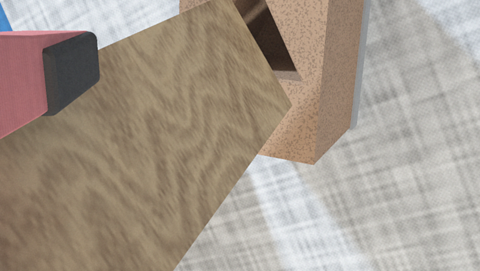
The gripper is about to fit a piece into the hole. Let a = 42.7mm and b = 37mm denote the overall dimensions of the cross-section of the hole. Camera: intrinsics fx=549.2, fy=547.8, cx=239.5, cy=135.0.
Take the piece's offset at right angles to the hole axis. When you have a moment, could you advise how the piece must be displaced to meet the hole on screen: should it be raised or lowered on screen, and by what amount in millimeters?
Raised, 6.3 mm
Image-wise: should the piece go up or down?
Up
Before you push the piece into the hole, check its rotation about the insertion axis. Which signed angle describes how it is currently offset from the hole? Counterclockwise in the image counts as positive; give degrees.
+2.8°
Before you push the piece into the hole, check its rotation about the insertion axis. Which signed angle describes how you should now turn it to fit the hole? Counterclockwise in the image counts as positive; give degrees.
-2.8°
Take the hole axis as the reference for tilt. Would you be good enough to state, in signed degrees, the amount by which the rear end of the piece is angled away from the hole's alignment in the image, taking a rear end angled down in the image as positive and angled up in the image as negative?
+8.0°
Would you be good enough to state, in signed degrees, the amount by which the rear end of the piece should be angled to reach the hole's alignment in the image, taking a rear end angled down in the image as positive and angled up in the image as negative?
-8.0°
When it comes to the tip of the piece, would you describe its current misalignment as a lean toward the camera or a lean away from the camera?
Away
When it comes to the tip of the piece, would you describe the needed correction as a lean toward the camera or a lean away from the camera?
Toward
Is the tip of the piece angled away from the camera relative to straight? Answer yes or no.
yes
